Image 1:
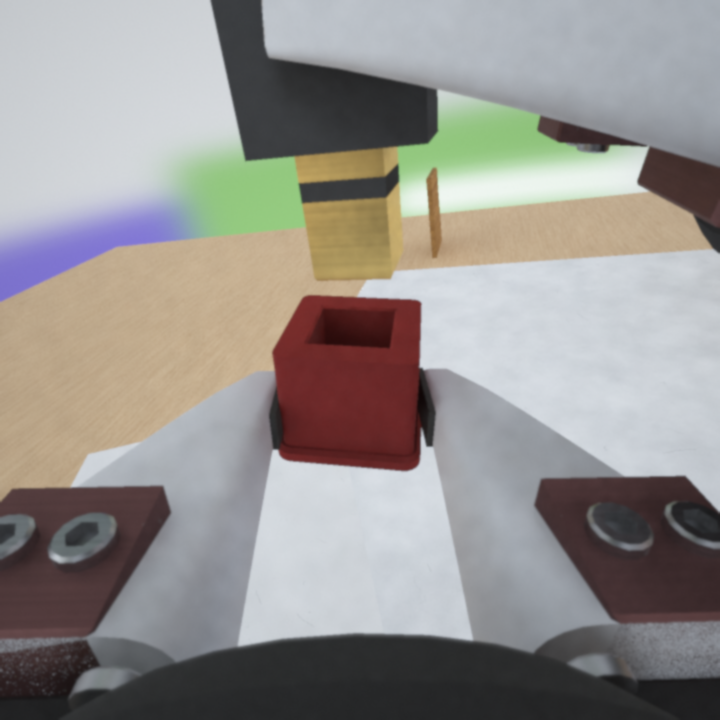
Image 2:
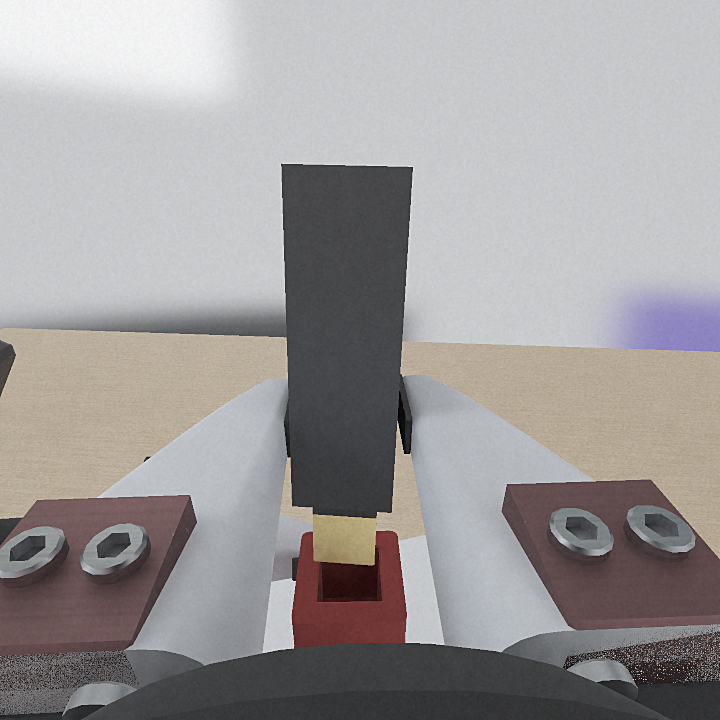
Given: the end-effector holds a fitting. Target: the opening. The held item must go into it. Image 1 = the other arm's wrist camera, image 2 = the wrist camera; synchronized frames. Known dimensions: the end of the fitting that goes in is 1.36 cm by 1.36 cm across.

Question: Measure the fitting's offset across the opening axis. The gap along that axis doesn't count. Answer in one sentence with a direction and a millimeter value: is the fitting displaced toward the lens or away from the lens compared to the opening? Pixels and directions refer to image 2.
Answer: It is displaced 1.7 mm toward the lens.
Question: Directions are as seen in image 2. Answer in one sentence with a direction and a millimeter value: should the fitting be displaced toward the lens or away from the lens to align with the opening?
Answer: It should be displaced 1.7 mm away from the lens.
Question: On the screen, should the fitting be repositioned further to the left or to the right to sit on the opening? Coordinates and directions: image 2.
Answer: It should be repositioned further to the right.
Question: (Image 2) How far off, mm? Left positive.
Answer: 0.6 mm
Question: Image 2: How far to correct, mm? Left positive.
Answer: -0.6 mm
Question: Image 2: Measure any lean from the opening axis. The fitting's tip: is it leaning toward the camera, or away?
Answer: toward
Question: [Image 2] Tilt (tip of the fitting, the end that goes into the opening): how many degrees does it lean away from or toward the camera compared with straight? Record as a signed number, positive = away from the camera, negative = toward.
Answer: -5.6°
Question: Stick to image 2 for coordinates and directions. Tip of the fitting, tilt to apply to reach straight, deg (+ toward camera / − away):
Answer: -5.6°
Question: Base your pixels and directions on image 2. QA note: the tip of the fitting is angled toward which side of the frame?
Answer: Left
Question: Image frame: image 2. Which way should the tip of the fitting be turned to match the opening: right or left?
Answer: Right
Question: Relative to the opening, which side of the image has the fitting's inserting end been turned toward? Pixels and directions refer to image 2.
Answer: Left
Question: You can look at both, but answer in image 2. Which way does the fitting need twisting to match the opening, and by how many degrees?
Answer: Counterclockwise, 5.1°
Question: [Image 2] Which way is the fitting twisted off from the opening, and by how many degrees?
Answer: Clockwise, 5.1°
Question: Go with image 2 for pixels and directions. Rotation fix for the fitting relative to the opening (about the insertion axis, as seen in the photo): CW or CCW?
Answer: CCW
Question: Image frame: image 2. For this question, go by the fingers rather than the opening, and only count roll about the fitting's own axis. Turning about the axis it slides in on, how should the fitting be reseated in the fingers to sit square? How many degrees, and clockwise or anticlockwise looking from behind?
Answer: 6.0 degrees anticlockwise
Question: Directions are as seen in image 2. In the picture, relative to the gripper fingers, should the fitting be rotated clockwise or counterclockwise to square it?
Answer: It should be rotated counterclockwise.
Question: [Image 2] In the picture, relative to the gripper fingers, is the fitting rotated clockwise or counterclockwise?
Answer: It's rotated clockwise.
